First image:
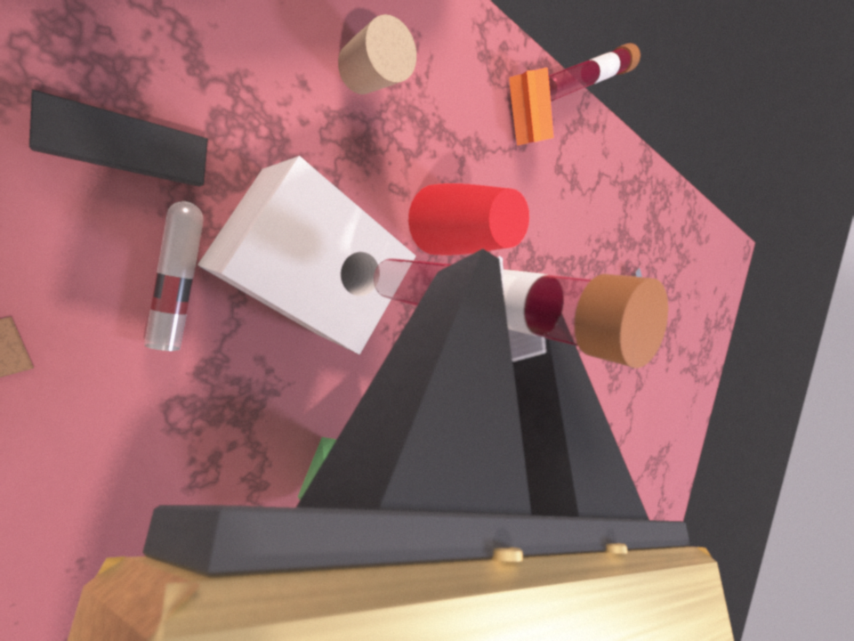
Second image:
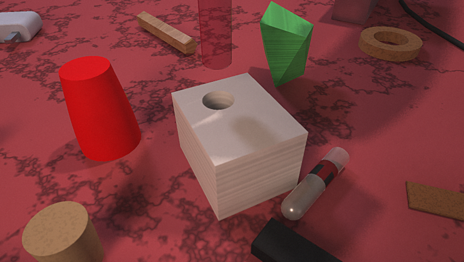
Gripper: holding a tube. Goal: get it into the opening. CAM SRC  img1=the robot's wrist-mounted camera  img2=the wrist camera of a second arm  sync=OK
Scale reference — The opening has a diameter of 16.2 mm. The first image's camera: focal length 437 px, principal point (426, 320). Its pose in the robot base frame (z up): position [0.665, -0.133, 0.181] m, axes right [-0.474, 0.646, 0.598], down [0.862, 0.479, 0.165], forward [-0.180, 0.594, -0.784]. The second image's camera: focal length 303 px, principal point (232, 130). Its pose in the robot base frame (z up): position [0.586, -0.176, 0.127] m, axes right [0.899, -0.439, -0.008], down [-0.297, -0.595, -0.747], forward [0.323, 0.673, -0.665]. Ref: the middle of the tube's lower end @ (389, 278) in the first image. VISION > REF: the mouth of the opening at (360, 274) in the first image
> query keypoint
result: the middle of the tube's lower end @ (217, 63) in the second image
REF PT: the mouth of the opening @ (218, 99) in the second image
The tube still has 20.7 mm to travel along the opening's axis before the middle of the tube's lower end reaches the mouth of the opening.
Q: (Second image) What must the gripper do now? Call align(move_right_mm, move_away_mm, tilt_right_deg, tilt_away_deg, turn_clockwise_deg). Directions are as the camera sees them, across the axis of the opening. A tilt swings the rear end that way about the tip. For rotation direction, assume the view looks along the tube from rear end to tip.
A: align(-0.2, 0.5, 0, 0, 0)

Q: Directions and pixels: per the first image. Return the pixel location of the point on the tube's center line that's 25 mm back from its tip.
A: (436, 286)

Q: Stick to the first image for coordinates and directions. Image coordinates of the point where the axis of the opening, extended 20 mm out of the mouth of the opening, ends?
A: (389, 279)

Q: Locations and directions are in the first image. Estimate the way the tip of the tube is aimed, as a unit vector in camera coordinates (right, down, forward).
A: [-0.59, -0.17, 0.79]

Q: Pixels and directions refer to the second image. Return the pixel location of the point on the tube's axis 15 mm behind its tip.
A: (215, 30)

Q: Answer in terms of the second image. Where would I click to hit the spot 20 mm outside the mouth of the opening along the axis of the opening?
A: (216, 63)

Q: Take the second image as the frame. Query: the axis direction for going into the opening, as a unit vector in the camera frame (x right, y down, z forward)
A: [0.01, 0.75, 0.66]

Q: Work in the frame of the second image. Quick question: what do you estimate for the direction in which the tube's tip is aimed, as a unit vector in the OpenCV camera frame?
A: [0.00, 0.75, 0.66]

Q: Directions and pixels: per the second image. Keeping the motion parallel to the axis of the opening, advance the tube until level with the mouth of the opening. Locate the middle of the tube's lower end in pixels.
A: (218, 100)

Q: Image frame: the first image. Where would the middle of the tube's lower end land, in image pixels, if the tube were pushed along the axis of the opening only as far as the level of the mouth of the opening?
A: (359, 273)
